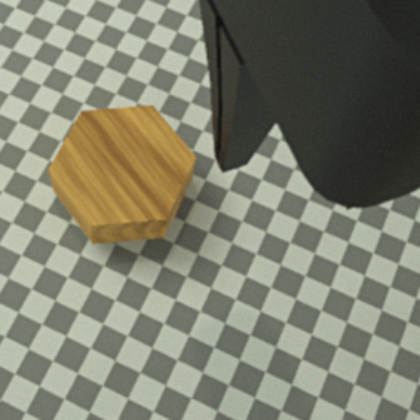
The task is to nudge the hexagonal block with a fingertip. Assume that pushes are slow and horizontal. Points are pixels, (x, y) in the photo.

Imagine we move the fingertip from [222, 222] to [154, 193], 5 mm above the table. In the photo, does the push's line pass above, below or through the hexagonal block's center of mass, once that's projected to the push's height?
Through it

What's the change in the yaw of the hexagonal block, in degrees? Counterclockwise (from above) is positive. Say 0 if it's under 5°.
0
